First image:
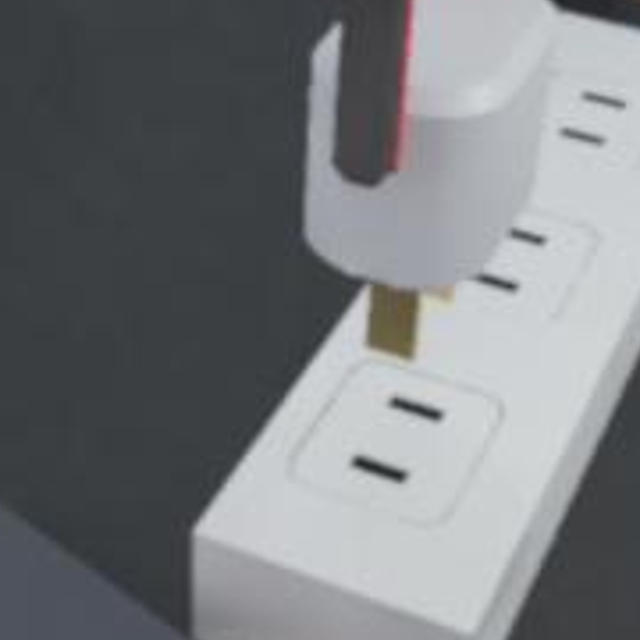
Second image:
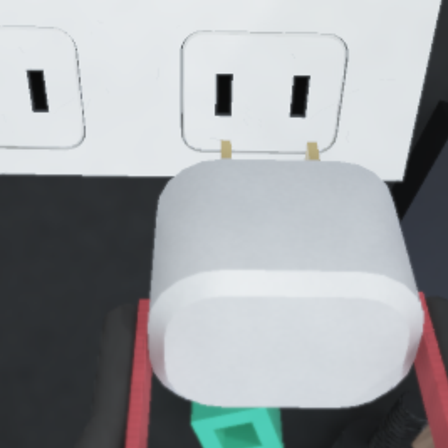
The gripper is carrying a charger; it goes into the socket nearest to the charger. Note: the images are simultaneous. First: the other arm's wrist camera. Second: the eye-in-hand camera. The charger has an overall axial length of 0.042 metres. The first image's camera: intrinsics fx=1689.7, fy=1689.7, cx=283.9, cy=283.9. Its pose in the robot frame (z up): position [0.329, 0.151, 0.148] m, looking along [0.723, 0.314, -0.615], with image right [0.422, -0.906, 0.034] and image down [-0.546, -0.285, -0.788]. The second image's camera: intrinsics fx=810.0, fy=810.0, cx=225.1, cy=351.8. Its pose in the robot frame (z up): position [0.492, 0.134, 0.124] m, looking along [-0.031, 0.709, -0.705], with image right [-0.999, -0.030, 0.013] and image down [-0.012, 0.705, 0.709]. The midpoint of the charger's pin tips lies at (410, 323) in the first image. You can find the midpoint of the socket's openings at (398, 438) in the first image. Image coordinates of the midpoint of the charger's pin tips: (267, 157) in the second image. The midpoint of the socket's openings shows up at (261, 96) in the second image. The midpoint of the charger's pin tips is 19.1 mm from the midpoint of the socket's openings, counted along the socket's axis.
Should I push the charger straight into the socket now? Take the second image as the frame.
Yes. It's lined up and straight, so slide it straight in.
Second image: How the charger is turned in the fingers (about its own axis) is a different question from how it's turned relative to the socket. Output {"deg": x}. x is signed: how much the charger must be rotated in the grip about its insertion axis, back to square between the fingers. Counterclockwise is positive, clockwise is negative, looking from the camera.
{"deg": 3.0}
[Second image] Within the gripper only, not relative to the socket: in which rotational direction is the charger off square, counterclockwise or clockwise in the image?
Clockwise
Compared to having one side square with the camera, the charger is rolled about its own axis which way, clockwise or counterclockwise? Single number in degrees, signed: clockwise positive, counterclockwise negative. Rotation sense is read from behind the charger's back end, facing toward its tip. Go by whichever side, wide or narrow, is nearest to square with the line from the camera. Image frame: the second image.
+8.3
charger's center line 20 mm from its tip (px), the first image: (423, 189)
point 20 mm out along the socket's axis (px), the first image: (410, 318)
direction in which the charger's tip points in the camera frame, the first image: [-0.03, 0.79, 0.61]
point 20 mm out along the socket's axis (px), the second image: (267, 161)
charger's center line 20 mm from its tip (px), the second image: (274, 239)
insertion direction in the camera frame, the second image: [-0.01, -0.71, 0.70]
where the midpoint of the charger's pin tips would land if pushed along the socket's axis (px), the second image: (261, 96)
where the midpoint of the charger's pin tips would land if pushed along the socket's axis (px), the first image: (398, 438)
